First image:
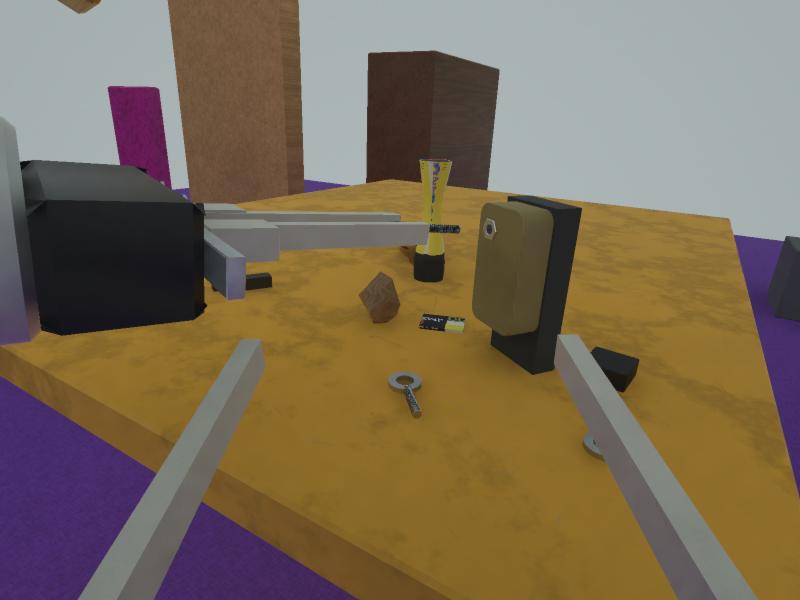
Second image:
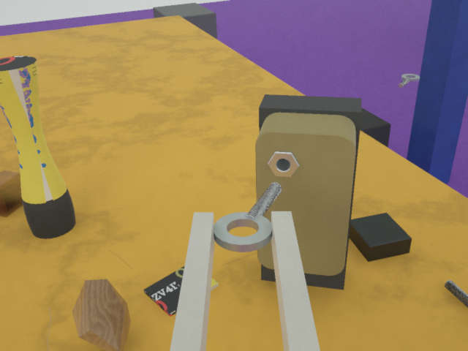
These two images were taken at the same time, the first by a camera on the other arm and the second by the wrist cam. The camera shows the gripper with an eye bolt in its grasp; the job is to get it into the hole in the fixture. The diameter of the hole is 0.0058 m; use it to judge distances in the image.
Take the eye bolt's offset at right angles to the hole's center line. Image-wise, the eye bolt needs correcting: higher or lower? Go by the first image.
Lower
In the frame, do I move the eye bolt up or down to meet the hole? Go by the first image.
down
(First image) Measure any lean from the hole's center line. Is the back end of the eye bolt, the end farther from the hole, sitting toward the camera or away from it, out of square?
Away from it
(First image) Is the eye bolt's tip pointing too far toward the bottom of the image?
Yes
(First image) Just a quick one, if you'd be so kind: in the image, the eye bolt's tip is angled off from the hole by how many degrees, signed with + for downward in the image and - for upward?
+6°
